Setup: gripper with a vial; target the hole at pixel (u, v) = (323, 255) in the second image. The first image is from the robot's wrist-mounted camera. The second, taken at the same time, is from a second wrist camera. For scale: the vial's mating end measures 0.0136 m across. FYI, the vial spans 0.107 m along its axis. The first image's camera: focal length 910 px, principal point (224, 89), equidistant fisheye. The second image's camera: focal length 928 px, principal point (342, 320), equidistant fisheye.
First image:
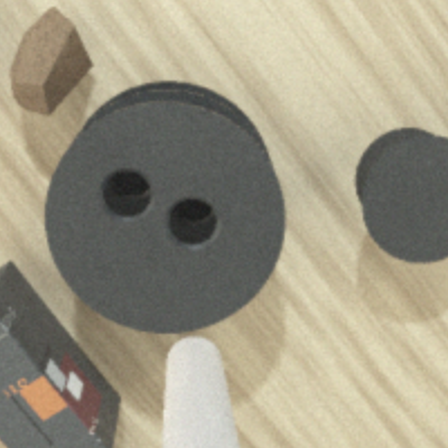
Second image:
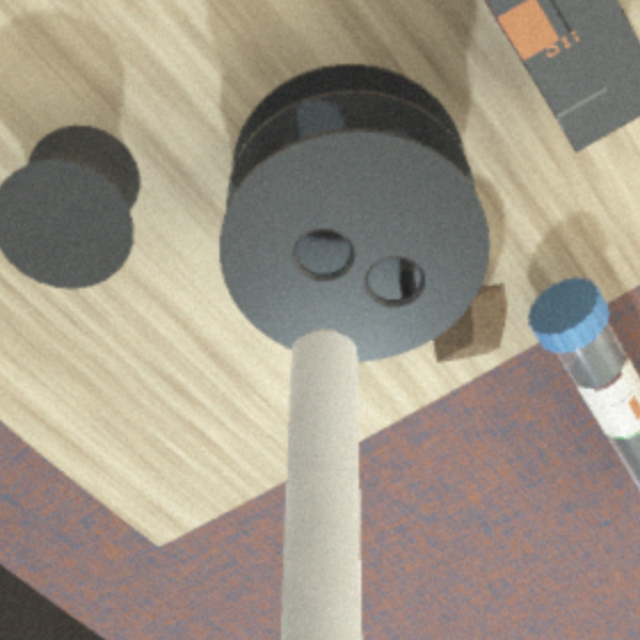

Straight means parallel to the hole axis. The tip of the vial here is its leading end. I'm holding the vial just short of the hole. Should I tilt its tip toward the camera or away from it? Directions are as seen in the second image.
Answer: Away from the camera.
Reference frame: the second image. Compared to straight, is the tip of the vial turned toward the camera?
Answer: Yes
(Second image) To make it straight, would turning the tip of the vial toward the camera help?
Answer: No
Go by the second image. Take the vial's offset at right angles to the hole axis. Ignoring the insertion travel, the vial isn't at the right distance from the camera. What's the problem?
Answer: It's too close to the camera.
